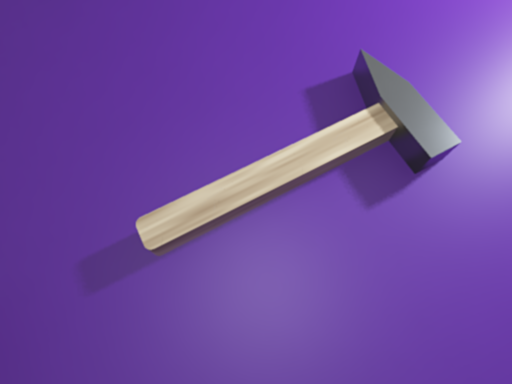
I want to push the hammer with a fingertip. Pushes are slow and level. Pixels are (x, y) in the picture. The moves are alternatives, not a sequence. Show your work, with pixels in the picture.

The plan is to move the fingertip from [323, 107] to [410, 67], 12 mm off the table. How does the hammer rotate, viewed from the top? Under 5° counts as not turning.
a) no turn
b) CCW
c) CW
Center of mass: [388, 122]
Looking along the push, its line passes 35 mm left of the center of mass.
Pushing on the left turns it clockwise.
Answer: c

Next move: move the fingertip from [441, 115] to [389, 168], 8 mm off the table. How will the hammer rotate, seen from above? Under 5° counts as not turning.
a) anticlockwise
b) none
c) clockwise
Center of mass: [388, 122]
Looking along the push, its line passes 24 mm left of the center of mass.
Pushing on the left turns it clockwise.
Answer: c

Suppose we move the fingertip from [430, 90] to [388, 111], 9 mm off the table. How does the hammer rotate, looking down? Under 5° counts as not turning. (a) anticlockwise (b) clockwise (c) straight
Center of mass: [388, 122]
Looking along the push, its line passes 10 mm right of the center of mass.
Pushing on the right turns it counterclockwise.
Answer: a

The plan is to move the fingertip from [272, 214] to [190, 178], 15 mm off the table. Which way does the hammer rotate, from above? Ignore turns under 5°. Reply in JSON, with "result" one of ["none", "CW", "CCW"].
Center of mass: [388, 122]
Looking along the push, its line passes 104 mm left of the center of mass.
Pushing on the left turns it clockwise.
Answer: {"result": "CW"}

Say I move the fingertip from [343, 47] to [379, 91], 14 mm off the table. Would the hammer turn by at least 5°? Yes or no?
Center of mass: [388, 122]
Looking along the push, its line passes 10 mm left of the center of mass.
Pushing on the left turns it clockwise.
Answer: Yes
